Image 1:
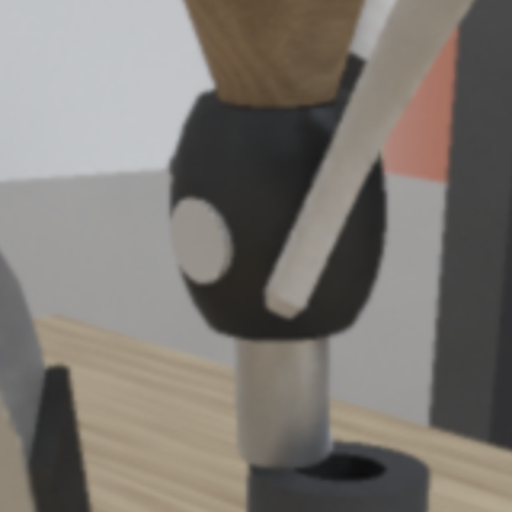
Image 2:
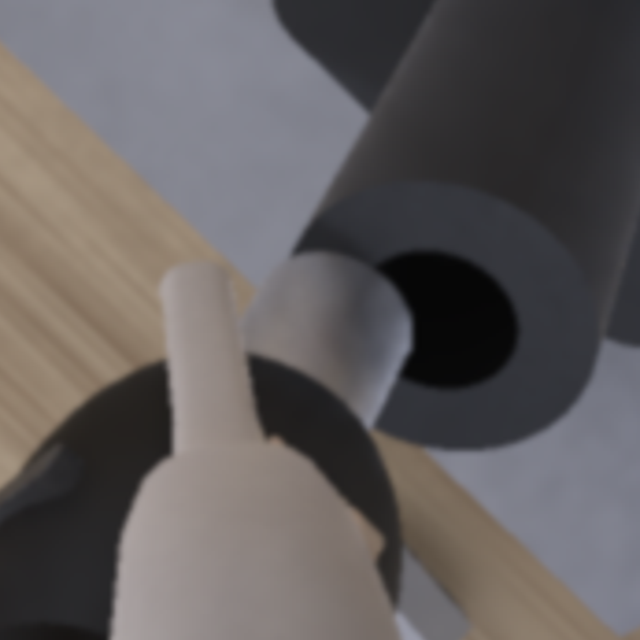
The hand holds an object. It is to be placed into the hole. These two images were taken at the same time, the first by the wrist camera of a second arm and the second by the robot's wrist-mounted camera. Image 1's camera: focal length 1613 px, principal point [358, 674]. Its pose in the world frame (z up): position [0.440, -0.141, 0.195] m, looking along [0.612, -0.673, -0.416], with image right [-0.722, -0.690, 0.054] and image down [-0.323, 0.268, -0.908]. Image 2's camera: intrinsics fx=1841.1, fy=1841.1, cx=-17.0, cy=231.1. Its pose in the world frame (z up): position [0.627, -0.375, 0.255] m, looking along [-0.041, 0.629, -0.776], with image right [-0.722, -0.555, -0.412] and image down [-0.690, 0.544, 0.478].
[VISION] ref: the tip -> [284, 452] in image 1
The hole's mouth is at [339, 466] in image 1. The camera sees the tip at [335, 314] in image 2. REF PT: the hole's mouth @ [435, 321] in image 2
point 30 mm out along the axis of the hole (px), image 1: [350, 248]
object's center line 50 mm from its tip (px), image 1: [276, 74]
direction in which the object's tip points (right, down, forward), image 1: [0.00, 0.87, 0.49]
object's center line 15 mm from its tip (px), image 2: [274, 427]
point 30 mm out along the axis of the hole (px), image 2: [337, 547]
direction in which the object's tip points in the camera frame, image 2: [0.45, -0.54, 0.71]
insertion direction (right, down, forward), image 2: [0.41, -0.48, 0.78]
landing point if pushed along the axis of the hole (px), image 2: [341, 304]
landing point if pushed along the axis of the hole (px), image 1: [283, 463]
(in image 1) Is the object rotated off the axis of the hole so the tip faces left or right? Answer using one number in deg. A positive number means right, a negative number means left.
3
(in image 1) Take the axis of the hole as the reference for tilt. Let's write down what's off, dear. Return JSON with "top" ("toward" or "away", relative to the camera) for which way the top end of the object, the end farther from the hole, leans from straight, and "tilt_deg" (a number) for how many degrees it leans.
{"top": "toward", "tilt_deg": 4}
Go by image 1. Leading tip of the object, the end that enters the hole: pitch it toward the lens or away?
Toward the lens
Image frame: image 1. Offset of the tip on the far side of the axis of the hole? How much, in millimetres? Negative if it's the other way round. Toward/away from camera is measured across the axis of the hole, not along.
0.4
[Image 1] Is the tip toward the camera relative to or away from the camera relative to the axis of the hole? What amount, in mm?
away, 0.4 mm
